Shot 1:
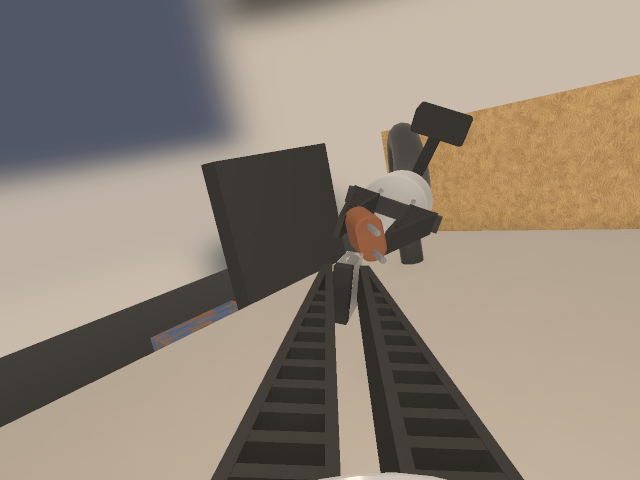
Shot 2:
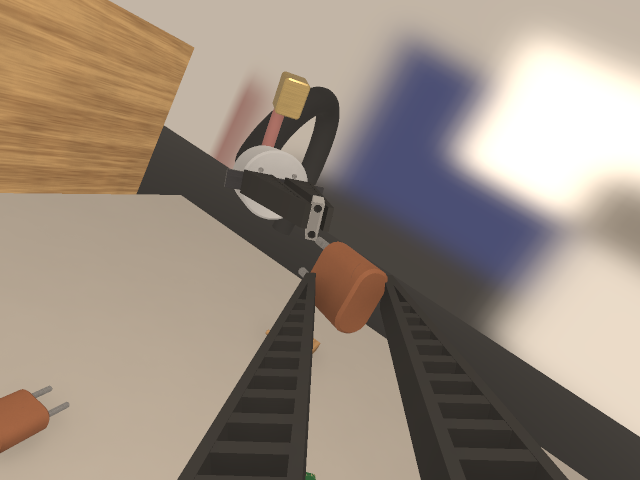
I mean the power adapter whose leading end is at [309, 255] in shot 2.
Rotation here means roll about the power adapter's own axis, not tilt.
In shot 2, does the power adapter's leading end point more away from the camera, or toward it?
away

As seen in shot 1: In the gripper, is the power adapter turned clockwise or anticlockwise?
anticlockwise

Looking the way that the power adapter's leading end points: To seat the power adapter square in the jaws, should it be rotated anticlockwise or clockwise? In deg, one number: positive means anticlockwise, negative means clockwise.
32

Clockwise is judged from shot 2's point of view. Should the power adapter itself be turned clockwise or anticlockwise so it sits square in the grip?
anticlockwise

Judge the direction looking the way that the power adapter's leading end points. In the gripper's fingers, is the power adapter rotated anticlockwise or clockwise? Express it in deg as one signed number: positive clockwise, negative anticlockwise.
32
